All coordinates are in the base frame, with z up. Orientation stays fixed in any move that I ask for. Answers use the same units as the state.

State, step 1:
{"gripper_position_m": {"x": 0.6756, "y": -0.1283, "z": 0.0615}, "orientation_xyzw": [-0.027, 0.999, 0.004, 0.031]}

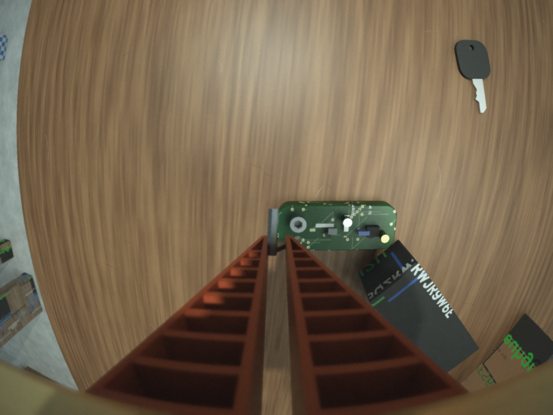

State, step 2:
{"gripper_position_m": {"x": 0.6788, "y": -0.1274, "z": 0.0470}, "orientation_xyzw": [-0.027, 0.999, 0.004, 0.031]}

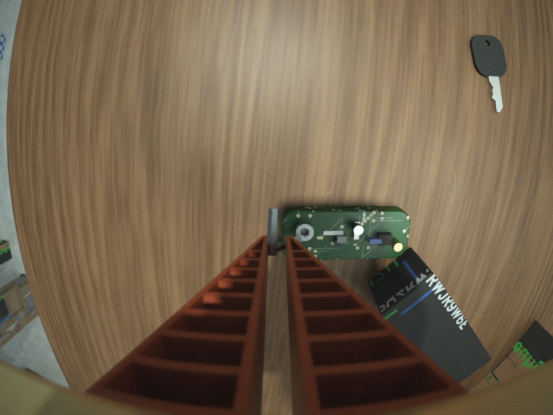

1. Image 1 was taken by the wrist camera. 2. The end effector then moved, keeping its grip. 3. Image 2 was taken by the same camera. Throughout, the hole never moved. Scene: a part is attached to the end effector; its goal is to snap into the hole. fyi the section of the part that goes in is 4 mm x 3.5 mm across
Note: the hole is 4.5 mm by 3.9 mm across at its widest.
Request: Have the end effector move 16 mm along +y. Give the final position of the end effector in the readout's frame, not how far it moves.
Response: {"x": 0.6788, "y": -0.1114, "z": 0.0470}
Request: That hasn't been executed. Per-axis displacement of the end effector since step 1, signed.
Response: {"x": 0.0032, "y": 0.0009, "z": -0.0145}
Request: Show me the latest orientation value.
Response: [-0.027, 0.999, 0.004, 0.031]
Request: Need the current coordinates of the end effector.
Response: {"x": 0.6788, "y": -0.1274, "z": 0.0470}
